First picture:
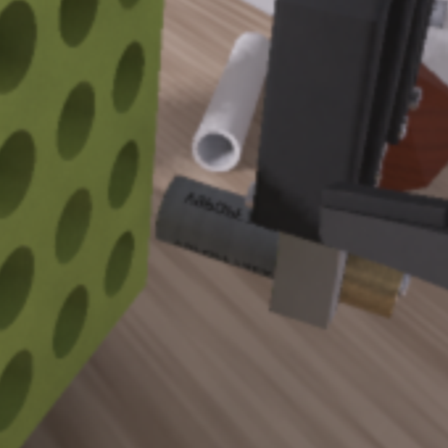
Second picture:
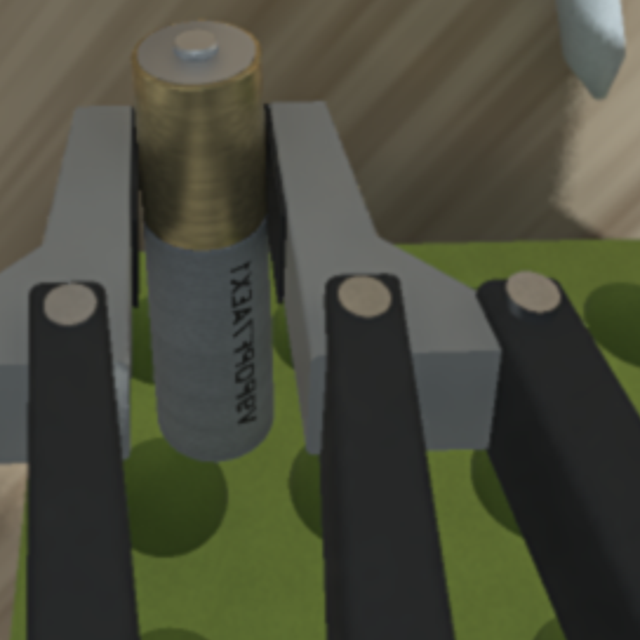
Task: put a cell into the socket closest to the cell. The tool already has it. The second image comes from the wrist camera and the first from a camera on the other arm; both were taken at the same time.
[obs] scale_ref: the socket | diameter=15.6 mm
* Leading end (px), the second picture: (215, 413)
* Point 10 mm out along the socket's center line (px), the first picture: (166, 186)
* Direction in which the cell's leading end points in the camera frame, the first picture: [-0.93, -0.28, 0.24]
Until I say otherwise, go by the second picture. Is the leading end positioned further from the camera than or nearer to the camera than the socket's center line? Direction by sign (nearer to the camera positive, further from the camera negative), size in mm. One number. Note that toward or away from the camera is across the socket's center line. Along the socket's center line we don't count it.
-1.2
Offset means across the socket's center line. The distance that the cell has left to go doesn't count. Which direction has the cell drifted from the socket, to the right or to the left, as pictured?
It has drifted to the right.
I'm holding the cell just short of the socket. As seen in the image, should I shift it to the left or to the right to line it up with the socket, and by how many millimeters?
To the left, 6.1 mm
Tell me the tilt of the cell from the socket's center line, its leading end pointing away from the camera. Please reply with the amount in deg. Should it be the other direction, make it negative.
-5
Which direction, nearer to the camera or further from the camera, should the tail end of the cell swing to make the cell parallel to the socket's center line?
Nearer
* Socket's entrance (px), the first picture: (124, 175)
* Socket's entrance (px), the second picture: (165, 494)
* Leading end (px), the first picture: (166, 206)
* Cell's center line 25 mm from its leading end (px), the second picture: (206, 242)
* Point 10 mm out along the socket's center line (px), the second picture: (165, 438)
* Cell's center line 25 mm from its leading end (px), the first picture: (280, 244)
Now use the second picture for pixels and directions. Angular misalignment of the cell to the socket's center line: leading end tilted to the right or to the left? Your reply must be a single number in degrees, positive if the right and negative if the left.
+3
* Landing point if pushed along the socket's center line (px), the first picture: (111, 191)
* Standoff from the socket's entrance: 12.8 mm
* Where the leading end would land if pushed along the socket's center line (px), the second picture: (214, 485)
